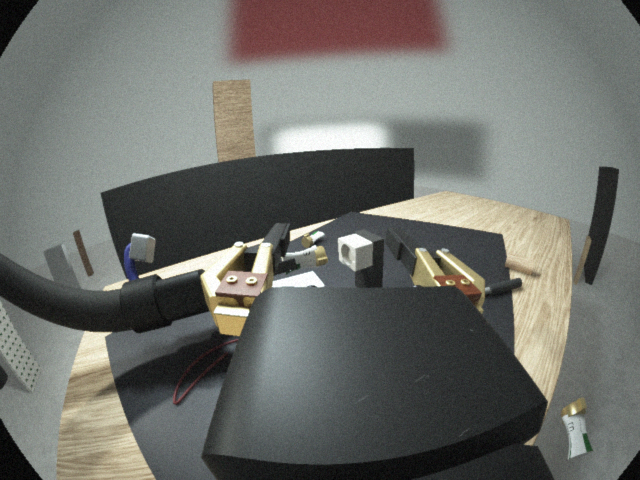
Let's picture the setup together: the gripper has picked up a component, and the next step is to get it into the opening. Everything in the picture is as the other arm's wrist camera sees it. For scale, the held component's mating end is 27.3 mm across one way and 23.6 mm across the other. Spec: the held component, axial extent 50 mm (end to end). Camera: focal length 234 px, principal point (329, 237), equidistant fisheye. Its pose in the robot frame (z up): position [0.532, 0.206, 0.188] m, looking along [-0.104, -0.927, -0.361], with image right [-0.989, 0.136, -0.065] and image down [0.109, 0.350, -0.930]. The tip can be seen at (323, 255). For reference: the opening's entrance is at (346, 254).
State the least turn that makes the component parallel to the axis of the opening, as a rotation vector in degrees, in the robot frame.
[0, 0, 7]
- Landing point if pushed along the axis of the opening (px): (340, 250)

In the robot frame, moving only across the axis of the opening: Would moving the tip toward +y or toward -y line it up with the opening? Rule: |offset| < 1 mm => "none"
+y
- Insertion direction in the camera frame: [0.88, -0.22, 0.42]

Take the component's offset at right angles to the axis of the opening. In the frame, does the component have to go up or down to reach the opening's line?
It has to go down in the frame.

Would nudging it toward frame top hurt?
Yes

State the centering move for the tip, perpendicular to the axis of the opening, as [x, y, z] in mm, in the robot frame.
[-4.8, 12.8, -0.8]

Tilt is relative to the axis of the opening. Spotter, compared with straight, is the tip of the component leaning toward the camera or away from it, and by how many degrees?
Toward the camera, 6.4°

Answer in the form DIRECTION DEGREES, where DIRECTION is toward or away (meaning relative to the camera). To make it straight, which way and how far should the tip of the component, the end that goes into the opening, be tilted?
away 6.4
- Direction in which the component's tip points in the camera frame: [0.93, -0.19, 0.31]

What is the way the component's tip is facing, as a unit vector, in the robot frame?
[-0.97, -0.23, 0.01]

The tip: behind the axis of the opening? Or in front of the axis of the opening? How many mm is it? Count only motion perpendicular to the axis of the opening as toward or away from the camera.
Can't tell exactly from this view: probably between 5 mm behind and 16 mm behind. I'd look again from closer, or from another side.
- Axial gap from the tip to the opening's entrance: 24 mm
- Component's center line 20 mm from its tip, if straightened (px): (308, 259)
